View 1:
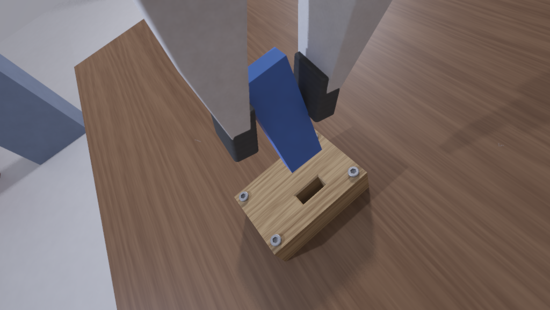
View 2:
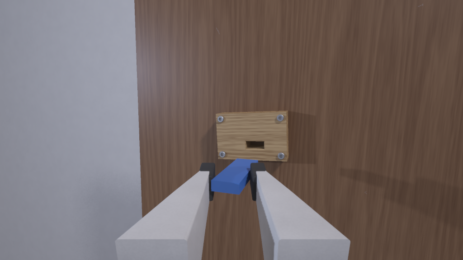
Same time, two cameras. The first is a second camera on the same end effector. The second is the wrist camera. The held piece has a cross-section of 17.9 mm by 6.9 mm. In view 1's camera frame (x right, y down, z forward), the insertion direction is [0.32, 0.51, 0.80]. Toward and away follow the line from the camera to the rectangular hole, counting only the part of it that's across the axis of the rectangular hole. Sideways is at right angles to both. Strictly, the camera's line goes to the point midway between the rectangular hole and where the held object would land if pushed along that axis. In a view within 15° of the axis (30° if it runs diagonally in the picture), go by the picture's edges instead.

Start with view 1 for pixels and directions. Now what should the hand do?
Twist the held piece 3 degrees counterclockwise, as seen from its tail end. Shift the held piece 4.7 mm left and 5.2 mm away from the camera. Then slide it straight in.
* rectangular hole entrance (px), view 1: [310, 189]
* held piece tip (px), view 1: [302, 156]
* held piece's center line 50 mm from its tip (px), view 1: [265, 81]
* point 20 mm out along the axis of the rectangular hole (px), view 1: [302, 175]
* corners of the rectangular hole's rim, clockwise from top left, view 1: [295, 195], [317, 176], [325, 183], [303, 204]
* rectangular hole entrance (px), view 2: [254, 145]
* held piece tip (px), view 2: [247, 163]
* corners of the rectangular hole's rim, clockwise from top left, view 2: [245, 141], [263, 141], [264, 149], [246, 148]
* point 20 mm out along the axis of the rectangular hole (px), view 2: [250, 149]
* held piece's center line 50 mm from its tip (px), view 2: [228, 183]
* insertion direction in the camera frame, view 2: [0.30, -0.12, 0.95]
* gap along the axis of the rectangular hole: 44.8 mm
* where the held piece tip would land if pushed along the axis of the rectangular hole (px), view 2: [258, 151]
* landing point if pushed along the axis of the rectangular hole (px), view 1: [321, 193]
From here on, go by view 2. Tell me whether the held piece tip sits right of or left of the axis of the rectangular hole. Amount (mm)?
right, 3.4 mm
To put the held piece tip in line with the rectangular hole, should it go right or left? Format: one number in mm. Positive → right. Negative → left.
-3.4
